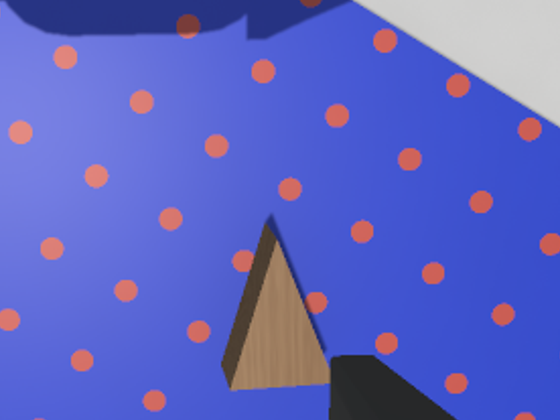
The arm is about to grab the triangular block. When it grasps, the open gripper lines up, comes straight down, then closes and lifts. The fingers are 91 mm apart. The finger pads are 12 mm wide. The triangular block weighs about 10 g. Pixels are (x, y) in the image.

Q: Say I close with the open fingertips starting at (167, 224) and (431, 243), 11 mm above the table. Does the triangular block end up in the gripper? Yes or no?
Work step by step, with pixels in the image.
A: Way in: clear.
The fingers overlap it by 7 mm from their tips.
Width at the pads: 3 mm
Once gripped, the pads press on it about 20° from head-on.
Weight: about 10 g
Center of mass: (274, 326), 32 mm horizontally from the middle of where it's gripped
The pads can hold that.
Answer: Yes
